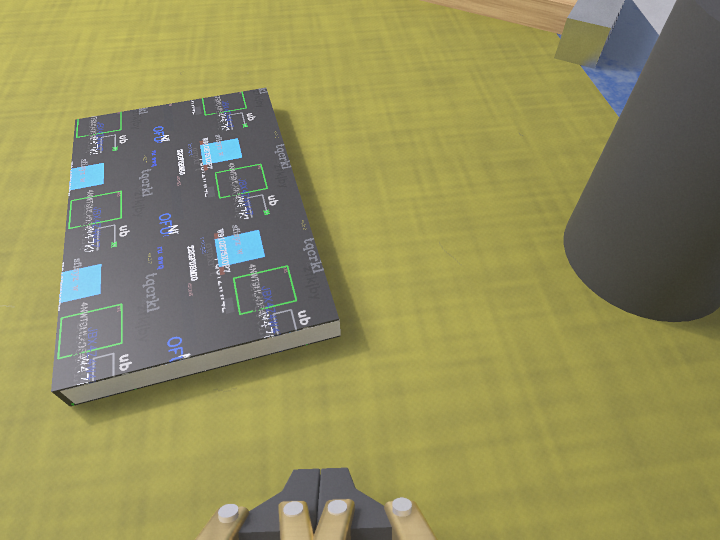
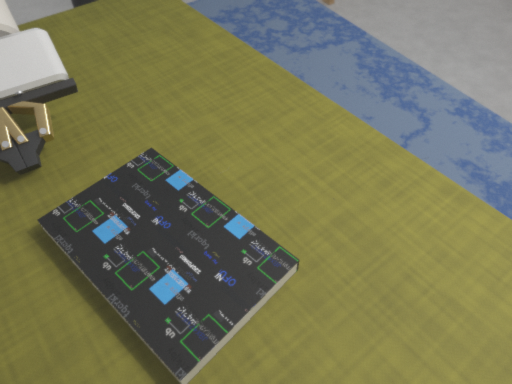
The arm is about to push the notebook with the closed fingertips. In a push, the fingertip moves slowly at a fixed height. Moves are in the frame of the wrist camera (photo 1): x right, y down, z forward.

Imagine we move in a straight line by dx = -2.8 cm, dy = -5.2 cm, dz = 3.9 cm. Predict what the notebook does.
It slides along with almost no turn.

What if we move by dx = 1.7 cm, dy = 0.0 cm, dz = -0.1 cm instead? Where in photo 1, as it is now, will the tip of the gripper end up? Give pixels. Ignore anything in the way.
(385, 496)

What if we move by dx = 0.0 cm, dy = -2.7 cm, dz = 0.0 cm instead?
(321, 397)
